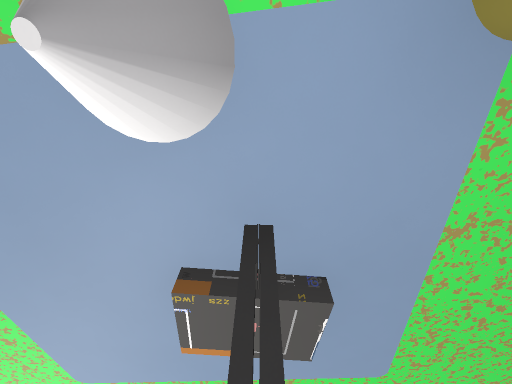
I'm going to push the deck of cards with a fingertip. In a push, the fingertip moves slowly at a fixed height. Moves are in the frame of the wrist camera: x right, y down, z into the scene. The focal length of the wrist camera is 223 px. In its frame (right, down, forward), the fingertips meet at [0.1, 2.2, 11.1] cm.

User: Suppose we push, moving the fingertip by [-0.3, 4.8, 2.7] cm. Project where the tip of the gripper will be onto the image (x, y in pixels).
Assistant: [252, 305]

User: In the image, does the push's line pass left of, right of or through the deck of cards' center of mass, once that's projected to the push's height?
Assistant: Through it

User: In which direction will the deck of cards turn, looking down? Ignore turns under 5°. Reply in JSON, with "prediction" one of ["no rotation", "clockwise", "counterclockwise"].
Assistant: {"prediction": "no rotation"}

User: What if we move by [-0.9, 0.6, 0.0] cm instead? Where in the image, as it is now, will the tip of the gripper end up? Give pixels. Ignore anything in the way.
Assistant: [239, 249]

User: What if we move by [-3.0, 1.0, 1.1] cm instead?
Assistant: [203, 251]
